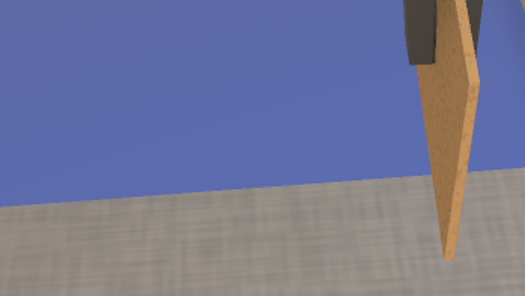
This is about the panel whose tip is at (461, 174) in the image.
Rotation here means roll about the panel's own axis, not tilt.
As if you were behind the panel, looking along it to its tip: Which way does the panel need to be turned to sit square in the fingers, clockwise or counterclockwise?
Clockwise
